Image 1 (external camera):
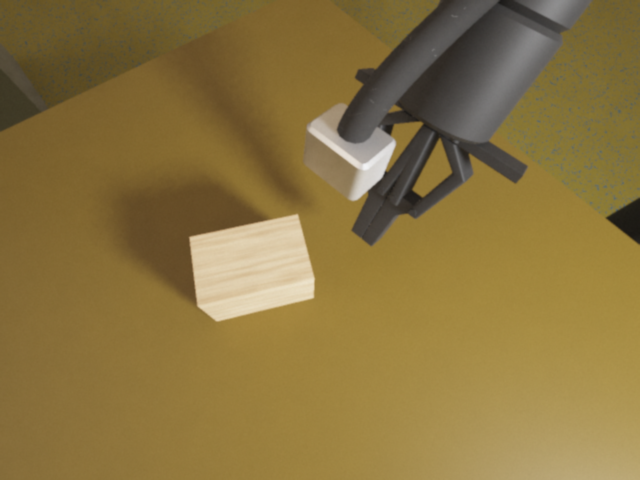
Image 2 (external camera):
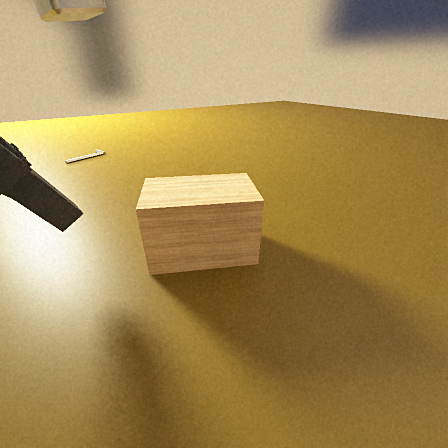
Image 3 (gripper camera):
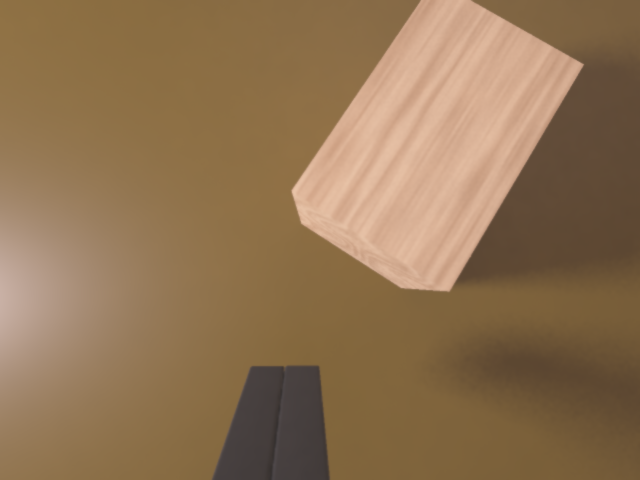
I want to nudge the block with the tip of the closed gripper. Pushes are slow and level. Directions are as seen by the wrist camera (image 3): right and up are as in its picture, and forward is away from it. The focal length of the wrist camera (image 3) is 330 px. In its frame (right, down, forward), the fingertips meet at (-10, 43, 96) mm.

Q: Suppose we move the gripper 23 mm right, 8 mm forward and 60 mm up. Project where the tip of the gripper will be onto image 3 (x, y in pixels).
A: (362, 186)

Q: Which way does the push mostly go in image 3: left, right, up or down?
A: up

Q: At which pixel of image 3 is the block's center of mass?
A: (415, 159)

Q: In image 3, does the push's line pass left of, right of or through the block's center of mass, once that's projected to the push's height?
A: Left of it

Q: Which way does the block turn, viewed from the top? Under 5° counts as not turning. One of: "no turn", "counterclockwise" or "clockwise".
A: clockwise
